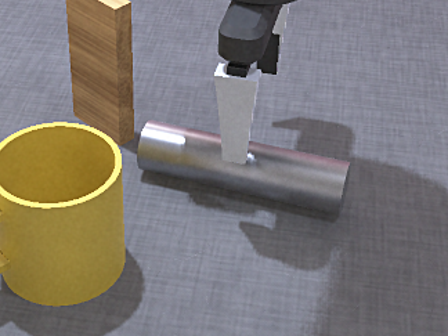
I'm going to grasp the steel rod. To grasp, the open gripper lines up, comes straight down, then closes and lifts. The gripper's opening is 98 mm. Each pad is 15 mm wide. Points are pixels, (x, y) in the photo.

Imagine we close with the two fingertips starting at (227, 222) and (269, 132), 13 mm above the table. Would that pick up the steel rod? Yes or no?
Yes
